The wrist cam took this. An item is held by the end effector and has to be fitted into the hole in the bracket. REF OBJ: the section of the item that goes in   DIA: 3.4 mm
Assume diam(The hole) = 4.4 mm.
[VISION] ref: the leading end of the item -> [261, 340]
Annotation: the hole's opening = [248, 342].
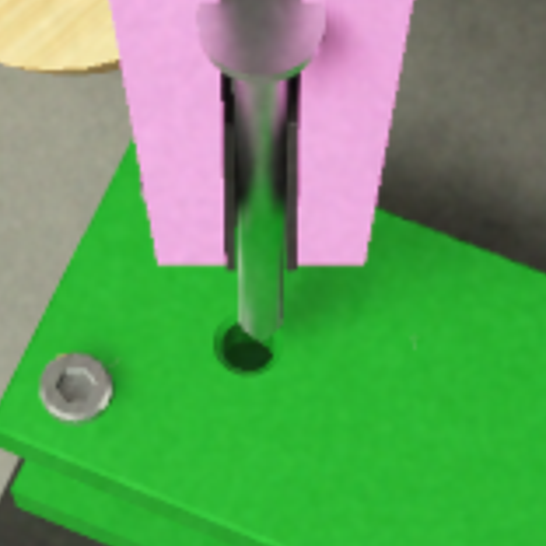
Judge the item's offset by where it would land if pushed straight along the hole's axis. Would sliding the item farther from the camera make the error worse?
No
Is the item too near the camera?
Yes
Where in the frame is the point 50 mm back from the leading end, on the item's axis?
[261, 42]
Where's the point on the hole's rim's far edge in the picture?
[248, 317]
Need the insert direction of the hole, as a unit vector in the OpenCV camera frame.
[0.00, 0.37, 0.93]
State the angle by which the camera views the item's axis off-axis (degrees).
20°
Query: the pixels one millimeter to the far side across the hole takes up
11.5
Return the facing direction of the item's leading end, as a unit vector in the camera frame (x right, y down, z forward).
[0.00, 0.37, 0.93]
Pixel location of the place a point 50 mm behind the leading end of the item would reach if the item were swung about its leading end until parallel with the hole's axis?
[261, 42]
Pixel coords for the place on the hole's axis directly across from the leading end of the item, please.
[248, 331]
